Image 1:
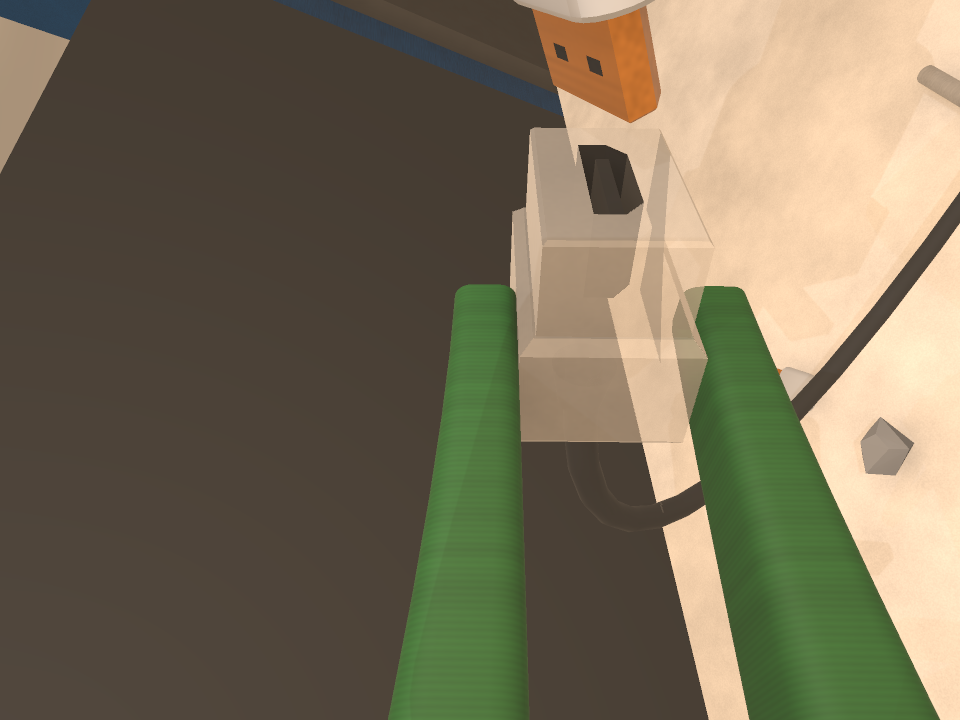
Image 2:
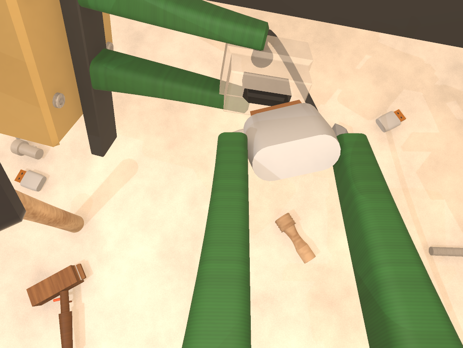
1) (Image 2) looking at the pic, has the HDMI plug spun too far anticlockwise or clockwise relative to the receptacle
anticlockwise
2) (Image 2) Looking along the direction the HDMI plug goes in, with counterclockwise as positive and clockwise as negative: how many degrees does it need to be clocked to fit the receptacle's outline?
-23°
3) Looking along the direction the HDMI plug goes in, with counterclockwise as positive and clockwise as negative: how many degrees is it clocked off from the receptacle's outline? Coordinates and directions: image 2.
23°
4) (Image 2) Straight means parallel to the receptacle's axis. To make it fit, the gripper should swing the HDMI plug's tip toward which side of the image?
Right
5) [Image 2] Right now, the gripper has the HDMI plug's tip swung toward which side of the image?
Left
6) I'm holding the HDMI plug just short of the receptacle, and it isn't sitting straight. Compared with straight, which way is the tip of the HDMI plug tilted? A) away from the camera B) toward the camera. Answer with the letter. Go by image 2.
A
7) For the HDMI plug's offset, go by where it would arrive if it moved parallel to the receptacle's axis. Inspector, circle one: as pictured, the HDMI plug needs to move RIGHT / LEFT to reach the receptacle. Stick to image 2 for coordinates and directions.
Left
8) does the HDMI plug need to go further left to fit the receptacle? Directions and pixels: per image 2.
yes
